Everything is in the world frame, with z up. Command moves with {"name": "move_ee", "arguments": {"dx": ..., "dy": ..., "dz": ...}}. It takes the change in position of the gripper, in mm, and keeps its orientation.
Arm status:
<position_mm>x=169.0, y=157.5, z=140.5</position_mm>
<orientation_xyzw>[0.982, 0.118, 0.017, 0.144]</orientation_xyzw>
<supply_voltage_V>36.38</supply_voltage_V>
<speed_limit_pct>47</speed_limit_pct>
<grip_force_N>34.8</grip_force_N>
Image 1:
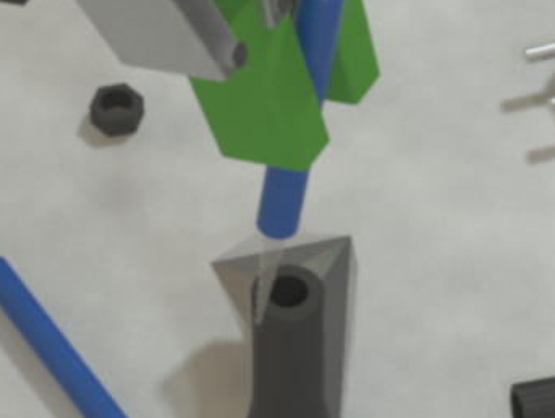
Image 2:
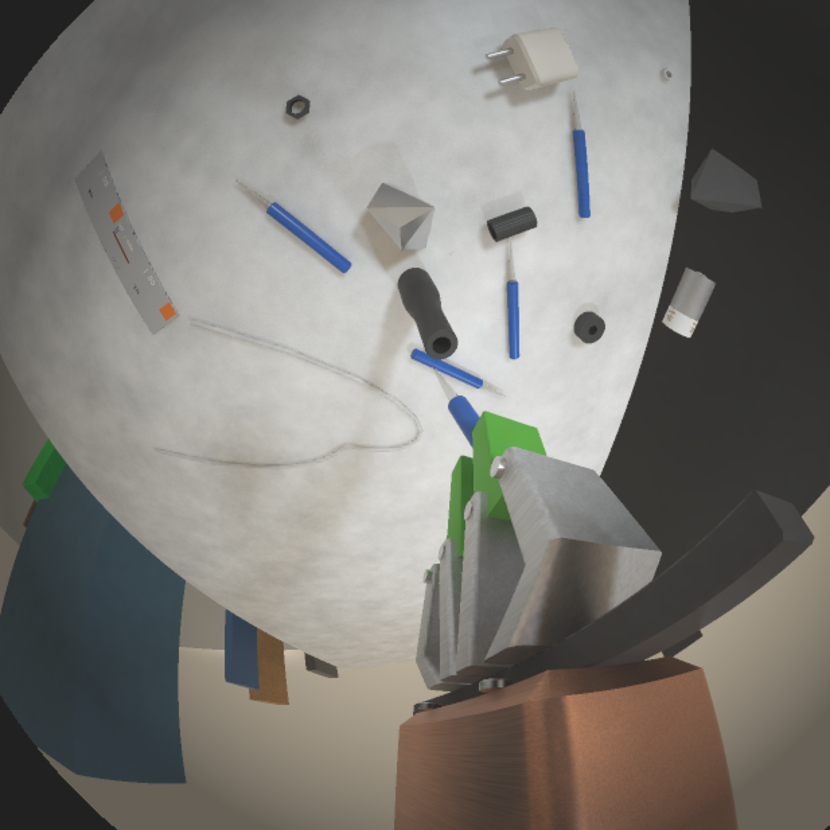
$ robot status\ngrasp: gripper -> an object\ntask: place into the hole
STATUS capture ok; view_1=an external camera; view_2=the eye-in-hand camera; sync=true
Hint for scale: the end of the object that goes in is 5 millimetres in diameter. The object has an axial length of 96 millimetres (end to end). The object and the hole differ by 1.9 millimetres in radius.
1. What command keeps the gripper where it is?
{"name": "move_ee", "arguments": {"dx": 0.0, "dy": 0.0, "dz": 0.0}}
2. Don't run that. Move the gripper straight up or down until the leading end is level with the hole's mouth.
{"name": "move_ee", "arguments": {"dx": 0.0, "dy": 0.0, "dz": -1.5}}
